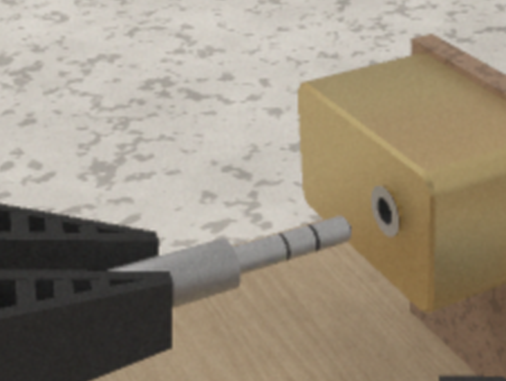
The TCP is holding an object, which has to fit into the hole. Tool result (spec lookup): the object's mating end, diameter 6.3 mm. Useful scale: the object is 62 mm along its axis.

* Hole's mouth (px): (384, 211)
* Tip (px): (346, 228)
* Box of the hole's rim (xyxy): [377, 197, 392, 225]
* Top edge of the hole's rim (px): (380, 197)
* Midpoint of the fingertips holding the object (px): (163, 288)
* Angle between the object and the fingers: 16°
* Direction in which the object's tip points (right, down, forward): [0.84, -0.25, 0.49]
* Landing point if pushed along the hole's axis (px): (397, 211)
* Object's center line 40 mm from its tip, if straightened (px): (183, 280)
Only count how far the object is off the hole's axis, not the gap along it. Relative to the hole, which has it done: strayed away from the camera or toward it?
toward
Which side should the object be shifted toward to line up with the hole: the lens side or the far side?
the far side
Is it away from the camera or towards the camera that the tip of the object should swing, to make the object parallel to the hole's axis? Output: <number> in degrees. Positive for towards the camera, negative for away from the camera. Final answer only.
4
